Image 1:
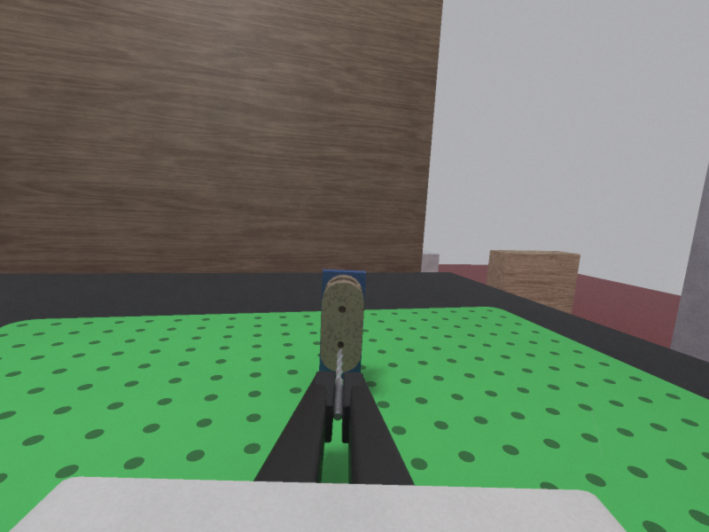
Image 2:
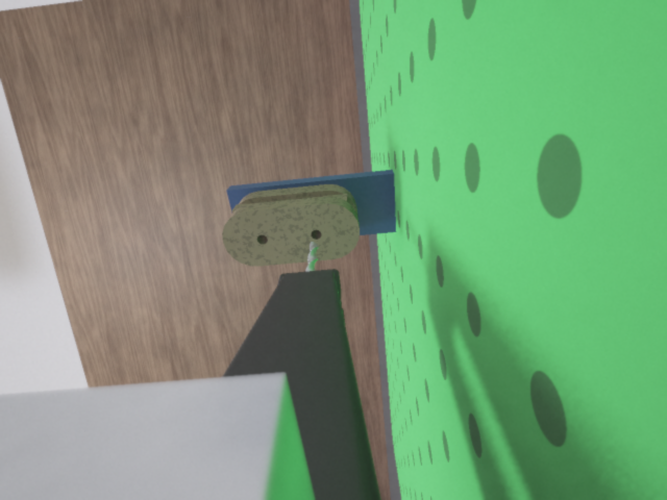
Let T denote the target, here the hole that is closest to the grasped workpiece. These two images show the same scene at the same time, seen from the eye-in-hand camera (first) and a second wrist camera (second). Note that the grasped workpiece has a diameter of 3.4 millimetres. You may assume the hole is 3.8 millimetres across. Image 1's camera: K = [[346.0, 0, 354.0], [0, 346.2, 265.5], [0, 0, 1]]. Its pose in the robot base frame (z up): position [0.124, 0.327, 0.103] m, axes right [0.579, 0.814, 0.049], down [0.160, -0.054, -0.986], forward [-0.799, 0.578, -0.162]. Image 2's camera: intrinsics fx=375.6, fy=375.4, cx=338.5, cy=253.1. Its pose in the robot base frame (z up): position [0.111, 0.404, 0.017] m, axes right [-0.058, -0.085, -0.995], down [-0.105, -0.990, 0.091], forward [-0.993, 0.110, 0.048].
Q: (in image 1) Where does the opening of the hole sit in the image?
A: [340, 344]
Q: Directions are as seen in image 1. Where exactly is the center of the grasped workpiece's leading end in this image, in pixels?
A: [340, 351]
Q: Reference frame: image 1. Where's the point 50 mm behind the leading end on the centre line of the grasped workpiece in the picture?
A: [338, 406]
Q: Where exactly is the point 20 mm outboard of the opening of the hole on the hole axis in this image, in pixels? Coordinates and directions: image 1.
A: [339, 361]
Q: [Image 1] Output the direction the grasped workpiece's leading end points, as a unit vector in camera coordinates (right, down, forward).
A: [-0.02, -0.16, 0.99]
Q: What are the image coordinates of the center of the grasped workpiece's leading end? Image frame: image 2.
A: [314, 244]
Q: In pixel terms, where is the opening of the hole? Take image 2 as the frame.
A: [316, 234]
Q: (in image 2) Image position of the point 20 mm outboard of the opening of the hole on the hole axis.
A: [312, 261]
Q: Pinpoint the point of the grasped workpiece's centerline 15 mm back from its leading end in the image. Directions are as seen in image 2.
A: [312, 266]
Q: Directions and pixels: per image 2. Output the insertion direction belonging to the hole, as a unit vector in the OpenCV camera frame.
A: [0.00, -0.47, 0.88]
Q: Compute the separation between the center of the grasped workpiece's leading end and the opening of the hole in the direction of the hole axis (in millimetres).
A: 8.3 mm
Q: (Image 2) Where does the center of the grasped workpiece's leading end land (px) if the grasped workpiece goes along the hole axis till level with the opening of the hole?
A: [316, 234]
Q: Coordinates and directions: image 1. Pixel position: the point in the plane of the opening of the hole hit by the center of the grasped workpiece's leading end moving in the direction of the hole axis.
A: [340, 344]
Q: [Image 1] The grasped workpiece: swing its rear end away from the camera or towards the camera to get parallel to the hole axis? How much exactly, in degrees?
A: 0°
